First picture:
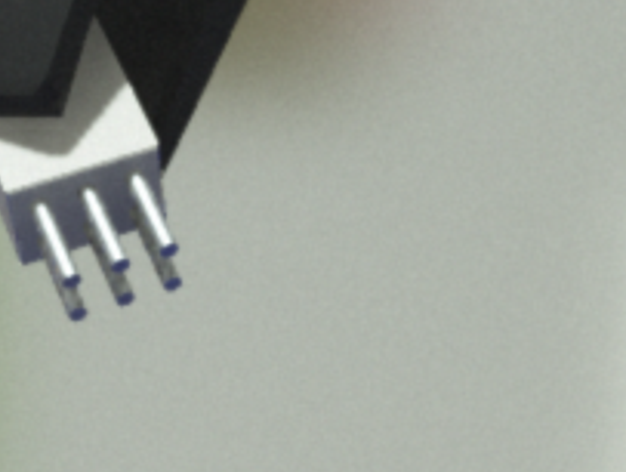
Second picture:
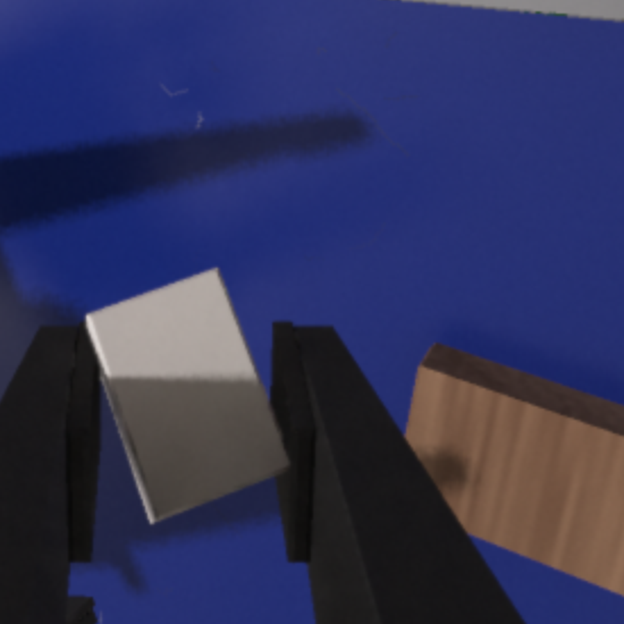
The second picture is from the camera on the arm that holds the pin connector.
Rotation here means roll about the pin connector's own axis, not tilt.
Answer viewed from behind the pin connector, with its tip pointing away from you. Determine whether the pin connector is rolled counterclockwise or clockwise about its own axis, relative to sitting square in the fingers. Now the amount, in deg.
counterclockwise, 20°
